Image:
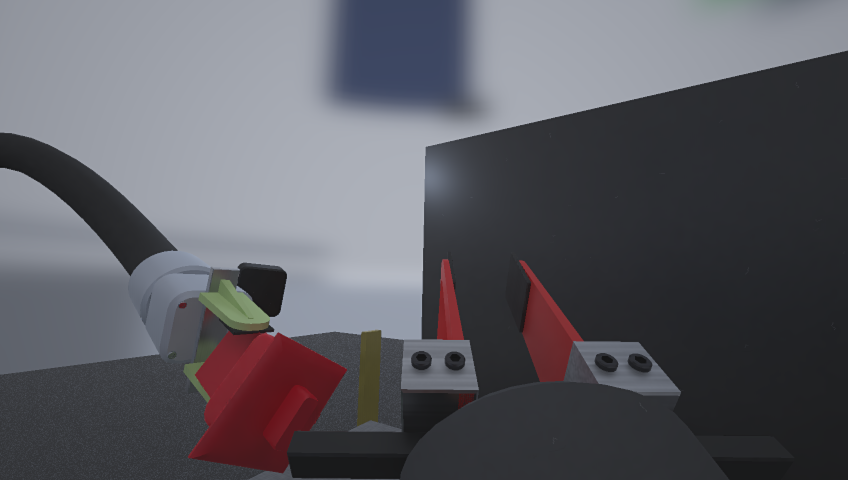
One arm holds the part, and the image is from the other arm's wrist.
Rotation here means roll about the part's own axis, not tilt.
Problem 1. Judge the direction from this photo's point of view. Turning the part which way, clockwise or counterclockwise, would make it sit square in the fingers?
counterclockwise
